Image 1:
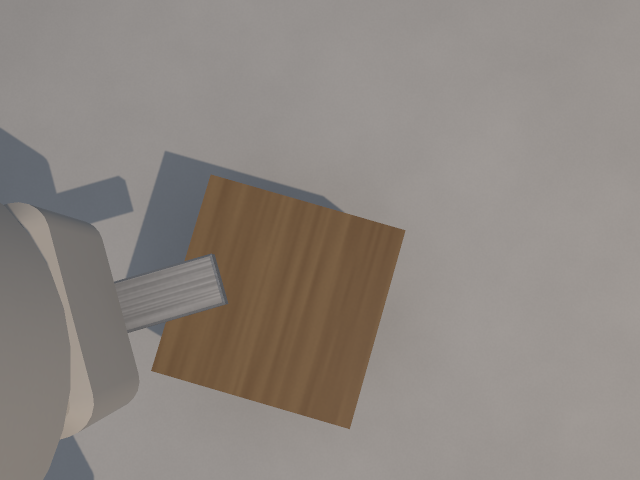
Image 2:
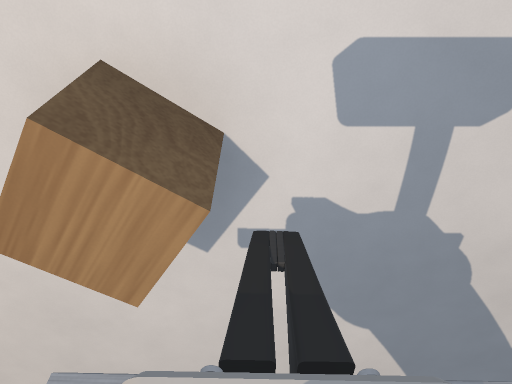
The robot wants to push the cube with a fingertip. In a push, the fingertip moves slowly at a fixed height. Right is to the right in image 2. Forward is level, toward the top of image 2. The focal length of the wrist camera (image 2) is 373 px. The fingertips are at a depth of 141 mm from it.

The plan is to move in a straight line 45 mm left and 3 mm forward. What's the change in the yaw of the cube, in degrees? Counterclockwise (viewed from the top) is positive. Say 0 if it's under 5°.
0

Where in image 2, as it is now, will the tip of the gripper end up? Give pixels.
(155, 227)
